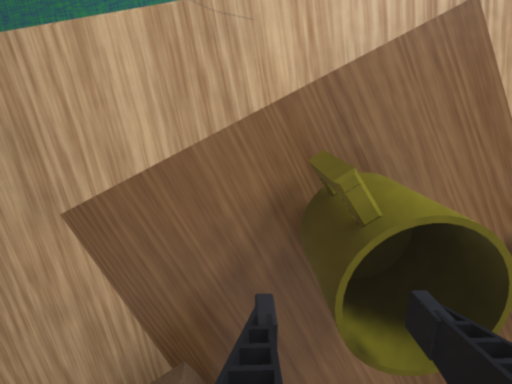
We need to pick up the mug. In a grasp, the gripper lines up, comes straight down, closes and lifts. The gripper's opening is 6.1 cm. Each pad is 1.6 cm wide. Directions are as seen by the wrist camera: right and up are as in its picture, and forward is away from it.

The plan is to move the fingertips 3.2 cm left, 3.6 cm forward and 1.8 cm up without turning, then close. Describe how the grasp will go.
A finger hits the mug on the way in.

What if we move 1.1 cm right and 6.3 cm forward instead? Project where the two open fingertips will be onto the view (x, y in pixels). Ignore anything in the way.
(284, 275) and (378, 273)
